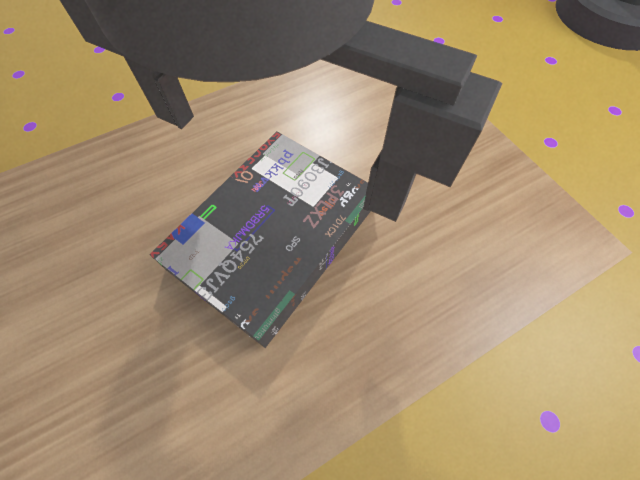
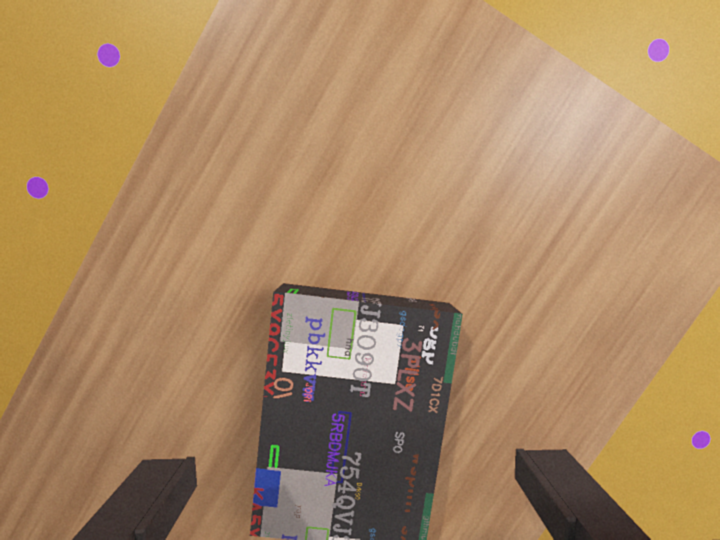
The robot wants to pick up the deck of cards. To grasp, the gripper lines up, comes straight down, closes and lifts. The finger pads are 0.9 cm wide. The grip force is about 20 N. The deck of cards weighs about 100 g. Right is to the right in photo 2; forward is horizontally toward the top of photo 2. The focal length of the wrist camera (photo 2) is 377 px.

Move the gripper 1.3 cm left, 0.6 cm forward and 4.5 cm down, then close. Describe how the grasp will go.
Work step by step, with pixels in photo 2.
Open fingertips: (209, 382) and (434, 377)
Their height above the table: 1.1 cm
Way in: a finger hits the deck of cards at (440, 376).
Answer: A finger hits the deck of cards on the way in.

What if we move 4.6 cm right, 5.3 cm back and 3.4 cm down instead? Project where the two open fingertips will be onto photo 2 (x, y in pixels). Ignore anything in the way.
(362, 539) and (588, 532)

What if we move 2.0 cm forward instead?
(192, 401) and (517, 394)

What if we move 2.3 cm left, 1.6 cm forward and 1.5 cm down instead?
(139, 393) and (423, 387)
